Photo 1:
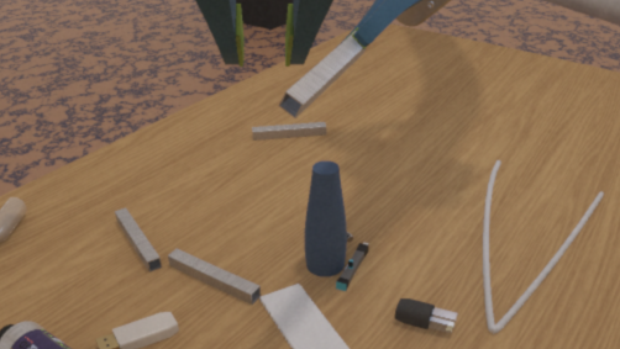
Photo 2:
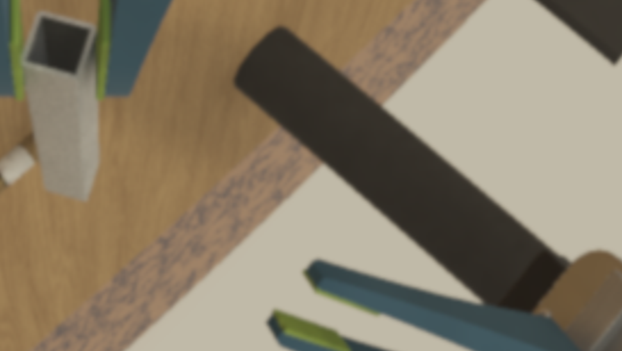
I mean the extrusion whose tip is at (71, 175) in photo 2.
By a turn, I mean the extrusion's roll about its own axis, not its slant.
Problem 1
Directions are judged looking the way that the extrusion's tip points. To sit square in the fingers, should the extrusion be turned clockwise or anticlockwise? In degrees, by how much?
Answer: 17 deg anticlockwise
